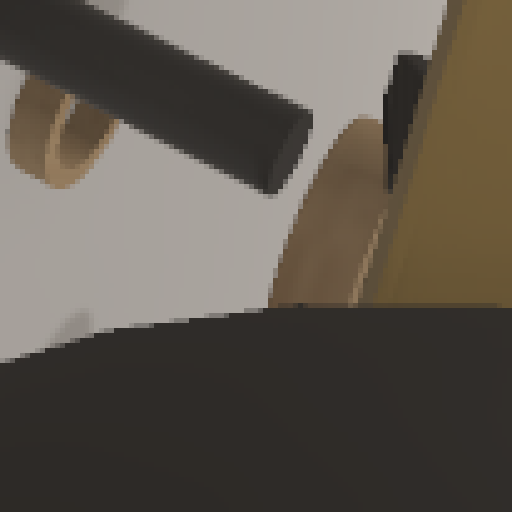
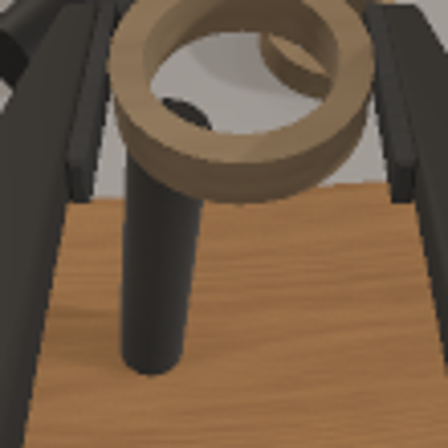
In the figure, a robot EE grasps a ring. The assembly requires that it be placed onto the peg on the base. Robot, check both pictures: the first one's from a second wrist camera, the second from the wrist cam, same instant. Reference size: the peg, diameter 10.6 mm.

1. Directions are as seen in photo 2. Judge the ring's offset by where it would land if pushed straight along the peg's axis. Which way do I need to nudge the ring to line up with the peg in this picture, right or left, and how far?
Left, 8 mm
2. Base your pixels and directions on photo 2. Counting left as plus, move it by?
8 mm
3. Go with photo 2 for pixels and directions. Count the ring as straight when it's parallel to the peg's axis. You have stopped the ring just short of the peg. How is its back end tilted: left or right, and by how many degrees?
Left, 6°
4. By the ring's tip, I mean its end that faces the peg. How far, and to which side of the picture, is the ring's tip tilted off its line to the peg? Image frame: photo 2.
6° to the right
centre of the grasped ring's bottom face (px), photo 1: (319, 243)
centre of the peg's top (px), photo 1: (291, 154)
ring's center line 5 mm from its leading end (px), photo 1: (360, 259)
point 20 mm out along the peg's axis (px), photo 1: (454, 232)
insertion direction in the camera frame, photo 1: [-0.89, -0.41, 0.19]
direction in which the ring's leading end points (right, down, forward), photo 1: [-0.93, -0.31, 0.21]
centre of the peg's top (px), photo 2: (169, 131)
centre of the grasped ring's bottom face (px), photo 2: (241, 100)
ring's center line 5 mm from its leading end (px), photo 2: (241, 73)
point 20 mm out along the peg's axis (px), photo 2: (179, 20)
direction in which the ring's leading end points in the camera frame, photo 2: [0.00, 0.71, 0.71]
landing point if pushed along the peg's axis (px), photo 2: (235, 134)
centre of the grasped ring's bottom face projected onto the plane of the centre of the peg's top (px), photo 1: (266, 217)
